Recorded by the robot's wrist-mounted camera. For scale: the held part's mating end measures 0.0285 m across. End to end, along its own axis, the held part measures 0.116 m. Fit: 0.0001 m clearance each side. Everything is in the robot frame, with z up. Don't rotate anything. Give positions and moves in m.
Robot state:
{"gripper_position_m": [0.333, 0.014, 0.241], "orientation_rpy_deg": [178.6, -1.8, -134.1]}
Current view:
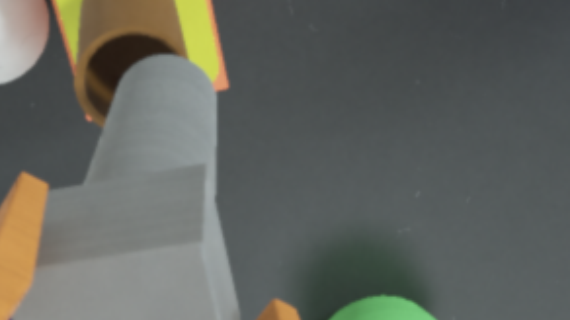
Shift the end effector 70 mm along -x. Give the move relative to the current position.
[-0.070, 0.000, 0.000]
